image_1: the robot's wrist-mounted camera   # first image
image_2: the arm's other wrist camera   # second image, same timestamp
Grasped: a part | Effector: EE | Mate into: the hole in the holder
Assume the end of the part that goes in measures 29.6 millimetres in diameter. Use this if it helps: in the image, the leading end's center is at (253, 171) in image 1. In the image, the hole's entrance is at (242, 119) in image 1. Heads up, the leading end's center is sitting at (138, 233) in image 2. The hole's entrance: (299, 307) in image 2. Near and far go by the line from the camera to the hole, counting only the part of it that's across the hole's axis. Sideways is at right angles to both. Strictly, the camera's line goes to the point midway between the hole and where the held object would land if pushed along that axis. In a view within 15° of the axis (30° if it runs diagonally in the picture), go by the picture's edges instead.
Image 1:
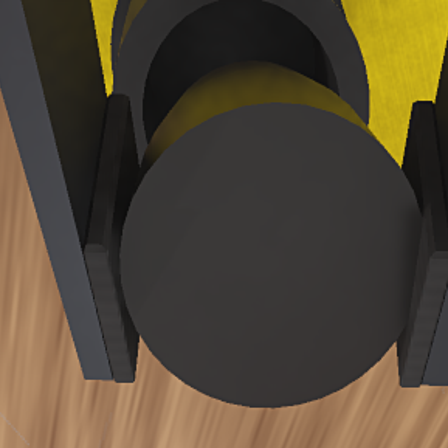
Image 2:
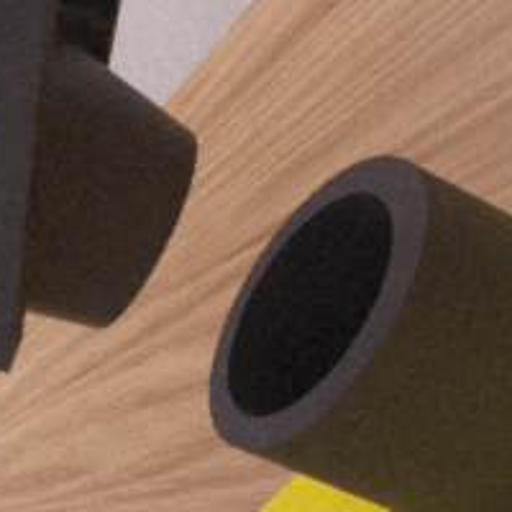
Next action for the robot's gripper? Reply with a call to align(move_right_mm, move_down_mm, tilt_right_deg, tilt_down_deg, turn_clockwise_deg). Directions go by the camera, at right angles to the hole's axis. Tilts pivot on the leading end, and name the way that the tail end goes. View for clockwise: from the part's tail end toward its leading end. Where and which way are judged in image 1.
align(-0.1, 0.1, 0, 0, 0)
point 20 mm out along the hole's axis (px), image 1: (251, 163)
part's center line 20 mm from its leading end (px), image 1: (265, 231)
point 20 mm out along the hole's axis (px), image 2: (164, 245)
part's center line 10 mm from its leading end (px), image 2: (65, 199)
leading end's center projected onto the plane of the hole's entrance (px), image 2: (299, 307)
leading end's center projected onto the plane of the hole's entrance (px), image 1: (242, 118)
